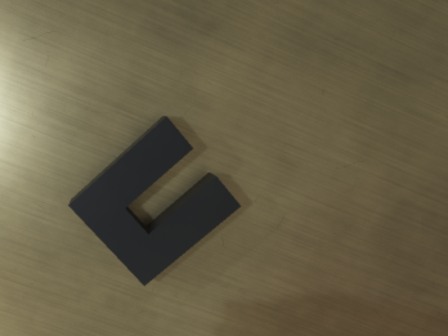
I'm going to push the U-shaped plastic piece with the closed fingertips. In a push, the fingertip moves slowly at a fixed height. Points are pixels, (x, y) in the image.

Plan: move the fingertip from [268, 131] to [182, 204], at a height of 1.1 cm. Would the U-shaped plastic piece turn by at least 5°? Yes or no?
Yes
